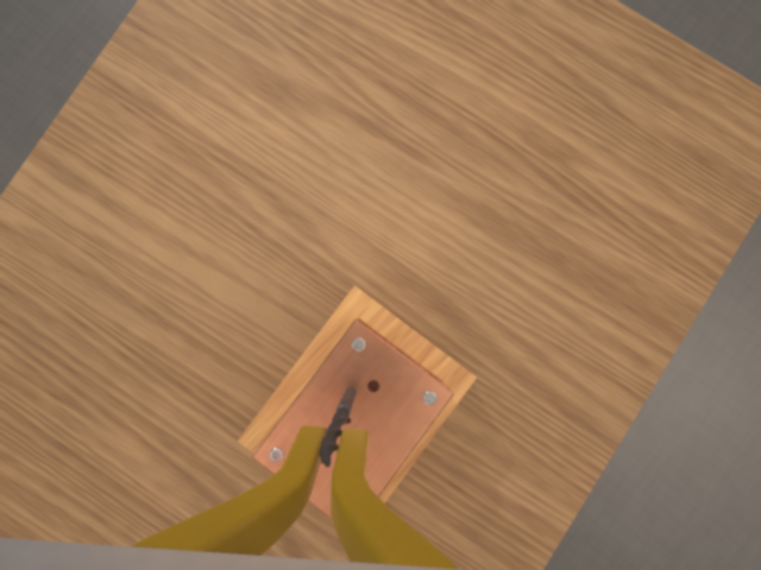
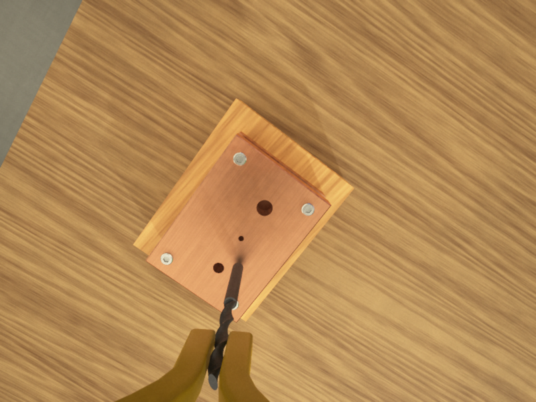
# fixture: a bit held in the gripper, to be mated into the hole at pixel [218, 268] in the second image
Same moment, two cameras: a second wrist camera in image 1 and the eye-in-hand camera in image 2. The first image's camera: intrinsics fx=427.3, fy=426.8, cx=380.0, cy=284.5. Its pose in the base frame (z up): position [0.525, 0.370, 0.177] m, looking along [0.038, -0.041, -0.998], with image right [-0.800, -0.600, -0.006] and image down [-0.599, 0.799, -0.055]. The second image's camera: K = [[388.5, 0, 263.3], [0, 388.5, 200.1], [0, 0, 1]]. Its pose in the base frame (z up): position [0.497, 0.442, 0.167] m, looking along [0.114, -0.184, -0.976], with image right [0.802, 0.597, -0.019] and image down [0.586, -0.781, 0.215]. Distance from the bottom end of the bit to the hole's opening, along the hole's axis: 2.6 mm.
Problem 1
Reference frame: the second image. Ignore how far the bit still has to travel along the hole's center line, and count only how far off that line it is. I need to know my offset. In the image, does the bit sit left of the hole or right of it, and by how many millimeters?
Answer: Right of it, 6 mm

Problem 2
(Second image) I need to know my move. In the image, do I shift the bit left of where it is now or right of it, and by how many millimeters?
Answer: Left of it, 6 mm

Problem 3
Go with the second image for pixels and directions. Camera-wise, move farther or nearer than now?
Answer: Farther

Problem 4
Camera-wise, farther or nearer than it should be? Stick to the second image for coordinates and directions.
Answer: Nearer
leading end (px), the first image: [350, 392]
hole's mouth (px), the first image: [373, 386]
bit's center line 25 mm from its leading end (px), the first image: [343, 412]
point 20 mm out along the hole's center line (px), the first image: [371, 400]
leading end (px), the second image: [238, 267]
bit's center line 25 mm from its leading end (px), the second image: [230, 303]
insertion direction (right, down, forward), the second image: [0.02, -0.22, 0.98]
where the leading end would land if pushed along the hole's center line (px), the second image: [238, 264]
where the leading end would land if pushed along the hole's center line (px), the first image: [351, 390]
